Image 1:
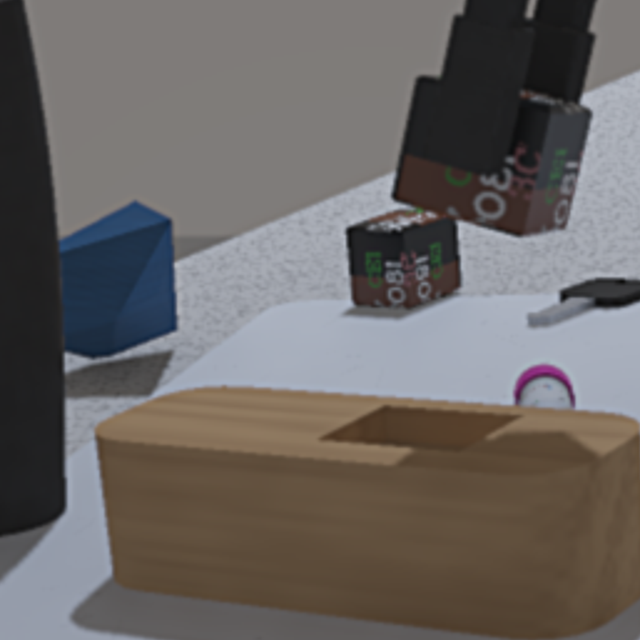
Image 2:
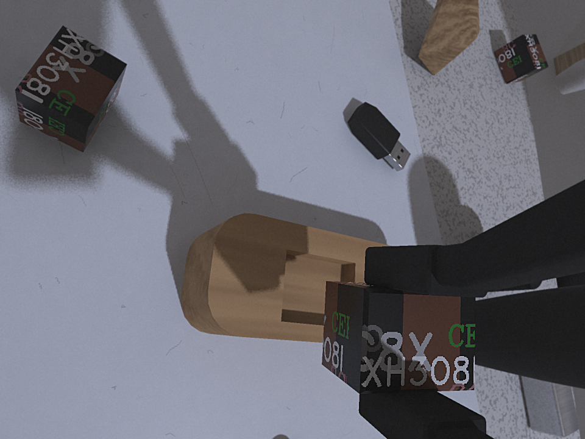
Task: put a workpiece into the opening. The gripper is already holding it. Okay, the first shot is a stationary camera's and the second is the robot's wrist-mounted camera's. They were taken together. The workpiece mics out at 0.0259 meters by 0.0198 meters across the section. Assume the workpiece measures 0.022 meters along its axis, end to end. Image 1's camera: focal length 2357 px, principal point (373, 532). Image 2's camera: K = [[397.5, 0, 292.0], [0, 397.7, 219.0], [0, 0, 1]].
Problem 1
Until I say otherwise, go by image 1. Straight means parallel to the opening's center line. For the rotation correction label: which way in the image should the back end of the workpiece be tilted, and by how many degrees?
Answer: Left, 17°
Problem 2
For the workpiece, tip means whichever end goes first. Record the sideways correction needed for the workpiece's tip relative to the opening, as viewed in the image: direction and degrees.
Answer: Right, 17°
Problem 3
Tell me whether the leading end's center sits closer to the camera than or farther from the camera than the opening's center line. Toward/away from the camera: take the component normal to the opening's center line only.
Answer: farther
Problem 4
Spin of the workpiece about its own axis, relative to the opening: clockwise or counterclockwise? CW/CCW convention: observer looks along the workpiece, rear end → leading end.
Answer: counterclockwise
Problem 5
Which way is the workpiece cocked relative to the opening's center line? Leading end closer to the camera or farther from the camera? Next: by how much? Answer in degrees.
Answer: 2° closer
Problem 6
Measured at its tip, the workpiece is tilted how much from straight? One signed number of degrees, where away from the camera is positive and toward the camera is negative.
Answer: -2°
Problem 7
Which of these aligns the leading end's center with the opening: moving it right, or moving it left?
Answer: left
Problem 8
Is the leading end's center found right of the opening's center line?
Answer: yes
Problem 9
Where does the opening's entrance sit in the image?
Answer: (420, 427)
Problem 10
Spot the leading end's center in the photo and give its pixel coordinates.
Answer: (478, 217)
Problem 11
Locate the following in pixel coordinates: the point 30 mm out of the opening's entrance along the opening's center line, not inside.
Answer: (405, 262)
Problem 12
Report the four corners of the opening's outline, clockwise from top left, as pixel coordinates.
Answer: (315, 440), (384, 405), (524, 415), (459, 452)
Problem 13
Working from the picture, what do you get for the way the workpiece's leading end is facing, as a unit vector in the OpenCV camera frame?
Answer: [-0.21, 0.94, 0.28]
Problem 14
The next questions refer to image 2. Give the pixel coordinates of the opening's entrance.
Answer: (321, 290)
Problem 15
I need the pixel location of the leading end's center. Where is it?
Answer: (370, 322)
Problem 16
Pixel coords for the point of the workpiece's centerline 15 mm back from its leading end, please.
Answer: (402, 334)
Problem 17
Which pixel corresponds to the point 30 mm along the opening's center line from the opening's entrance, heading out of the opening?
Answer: (381, 283)
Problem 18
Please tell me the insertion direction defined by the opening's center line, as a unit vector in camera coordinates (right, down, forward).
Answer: [-0.51, 0.21, 0.84]
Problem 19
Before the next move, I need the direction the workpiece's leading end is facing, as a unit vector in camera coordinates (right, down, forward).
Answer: [-0.27, 0.08, 0.96]
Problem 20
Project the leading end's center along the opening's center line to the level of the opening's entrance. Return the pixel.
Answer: (297, 321)
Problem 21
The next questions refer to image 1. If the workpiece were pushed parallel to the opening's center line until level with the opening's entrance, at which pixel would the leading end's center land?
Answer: (493, 413)
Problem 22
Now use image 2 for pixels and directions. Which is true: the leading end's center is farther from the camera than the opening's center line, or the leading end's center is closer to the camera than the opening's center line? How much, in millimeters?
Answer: 10.2 mm closer
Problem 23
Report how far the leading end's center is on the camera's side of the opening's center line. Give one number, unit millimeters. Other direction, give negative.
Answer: 10.2
